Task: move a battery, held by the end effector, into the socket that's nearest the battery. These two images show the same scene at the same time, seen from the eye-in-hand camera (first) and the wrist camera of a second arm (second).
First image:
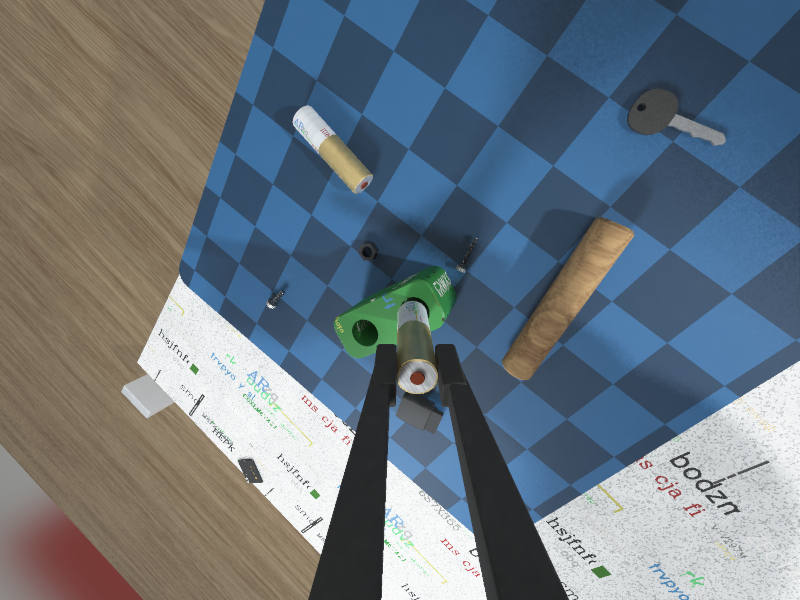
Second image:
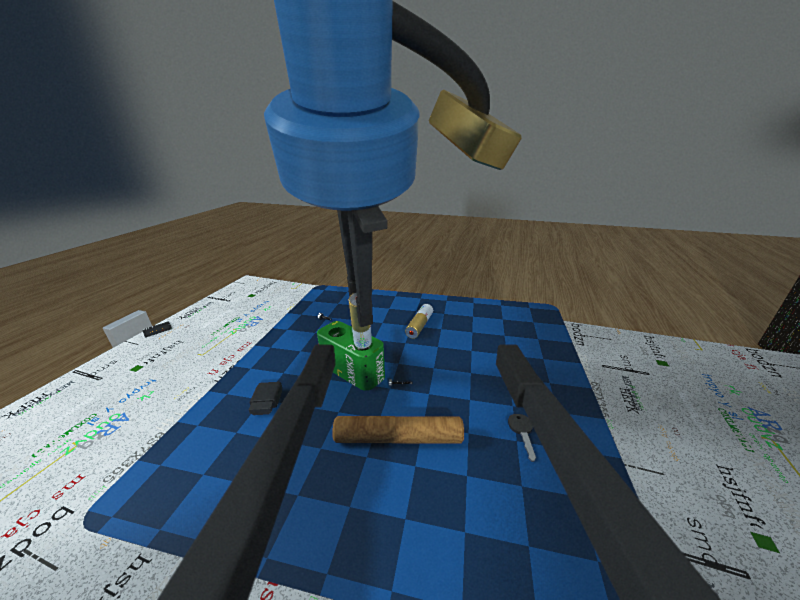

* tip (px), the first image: (412, 314)
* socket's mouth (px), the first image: (414, 312)
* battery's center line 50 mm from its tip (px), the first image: (415, 358)
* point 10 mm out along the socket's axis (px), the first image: (409, 317)
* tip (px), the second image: (362, 341)
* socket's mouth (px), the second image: (363, 345)
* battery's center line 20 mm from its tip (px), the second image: (361, 329)
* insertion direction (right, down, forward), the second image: [0.01, 0.88, 0.47]
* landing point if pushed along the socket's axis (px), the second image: (363, 345)
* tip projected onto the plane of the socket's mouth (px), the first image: (414, 312)
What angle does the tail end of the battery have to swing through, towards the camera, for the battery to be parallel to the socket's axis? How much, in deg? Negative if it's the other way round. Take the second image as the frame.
-20
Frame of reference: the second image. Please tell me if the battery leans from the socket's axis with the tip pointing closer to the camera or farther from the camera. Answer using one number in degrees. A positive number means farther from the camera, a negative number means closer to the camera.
20
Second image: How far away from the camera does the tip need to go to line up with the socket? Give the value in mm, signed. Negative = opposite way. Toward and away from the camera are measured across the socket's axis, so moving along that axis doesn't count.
0.0
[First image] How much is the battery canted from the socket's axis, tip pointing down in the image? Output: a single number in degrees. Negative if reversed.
-5
